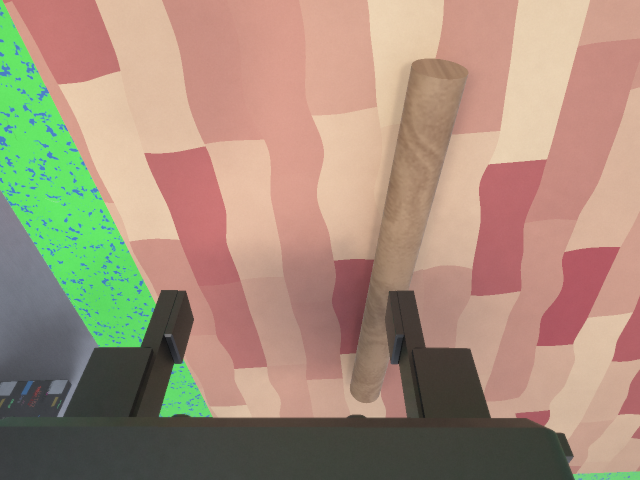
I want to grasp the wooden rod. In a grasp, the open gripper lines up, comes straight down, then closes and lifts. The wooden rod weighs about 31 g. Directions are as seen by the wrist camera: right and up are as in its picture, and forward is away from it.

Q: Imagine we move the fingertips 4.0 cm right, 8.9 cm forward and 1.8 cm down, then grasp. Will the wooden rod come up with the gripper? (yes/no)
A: yes

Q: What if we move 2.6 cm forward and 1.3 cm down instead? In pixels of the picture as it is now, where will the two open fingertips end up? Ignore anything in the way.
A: (210, 331) and (376, 331)

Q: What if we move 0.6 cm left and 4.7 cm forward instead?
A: (207, 288) and (354, 288)
